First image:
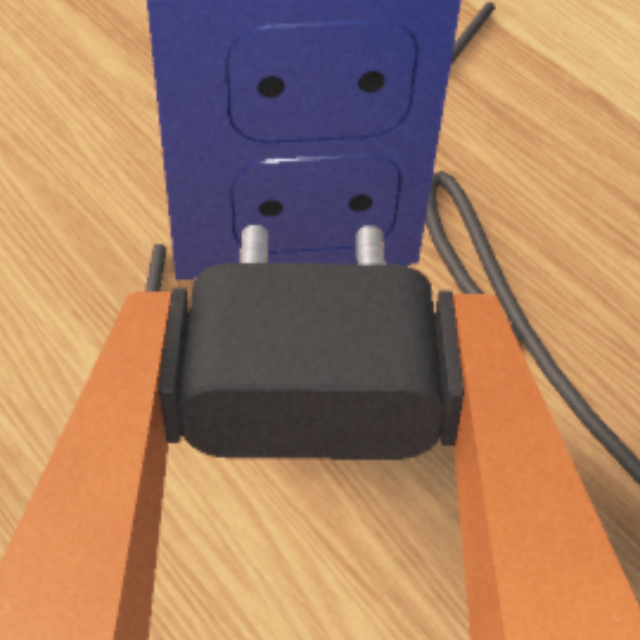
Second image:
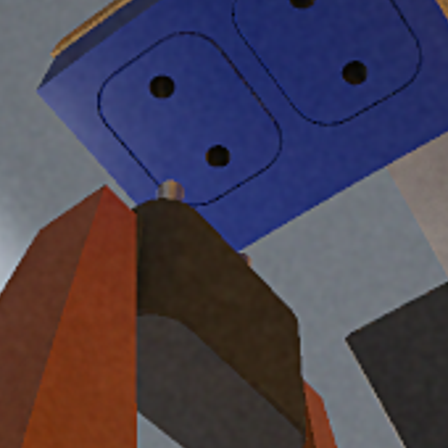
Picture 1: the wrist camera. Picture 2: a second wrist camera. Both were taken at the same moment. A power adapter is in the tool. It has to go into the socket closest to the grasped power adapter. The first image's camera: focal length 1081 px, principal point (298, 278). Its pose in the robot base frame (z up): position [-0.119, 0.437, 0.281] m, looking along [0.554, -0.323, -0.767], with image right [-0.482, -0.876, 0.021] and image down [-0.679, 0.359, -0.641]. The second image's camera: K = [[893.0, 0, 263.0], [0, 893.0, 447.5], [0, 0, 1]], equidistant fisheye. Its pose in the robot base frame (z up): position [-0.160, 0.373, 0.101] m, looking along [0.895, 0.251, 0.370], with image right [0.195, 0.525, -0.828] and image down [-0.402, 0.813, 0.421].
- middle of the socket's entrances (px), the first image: (321, 84)
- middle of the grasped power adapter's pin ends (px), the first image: (312, 233)
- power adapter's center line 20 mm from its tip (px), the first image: (311, 321)
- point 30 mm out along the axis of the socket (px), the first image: (342, 199)
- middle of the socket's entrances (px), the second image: (190, 122)
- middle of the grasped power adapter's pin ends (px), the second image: (206, 226)
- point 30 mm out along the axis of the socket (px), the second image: (182, 188)
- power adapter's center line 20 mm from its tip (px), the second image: (202, 305)
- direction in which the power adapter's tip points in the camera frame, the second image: [-0.02, -0.79, 0.62]
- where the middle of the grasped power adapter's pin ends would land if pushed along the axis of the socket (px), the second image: (211, 140)
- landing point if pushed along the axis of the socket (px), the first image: (291, 90)

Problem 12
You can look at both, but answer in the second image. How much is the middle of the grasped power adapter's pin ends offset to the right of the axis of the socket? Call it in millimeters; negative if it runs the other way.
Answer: 4.5

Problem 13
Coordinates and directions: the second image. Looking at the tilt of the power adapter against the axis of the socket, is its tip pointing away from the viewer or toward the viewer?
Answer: toward

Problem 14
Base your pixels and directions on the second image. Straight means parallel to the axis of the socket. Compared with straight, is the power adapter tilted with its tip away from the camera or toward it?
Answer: It's tilted with its tip toward the camera.

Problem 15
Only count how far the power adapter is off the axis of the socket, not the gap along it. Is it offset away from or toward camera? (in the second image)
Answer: Away

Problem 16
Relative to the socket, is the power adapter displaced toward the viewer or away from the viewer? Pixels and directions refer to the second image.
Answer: Away from the viewer
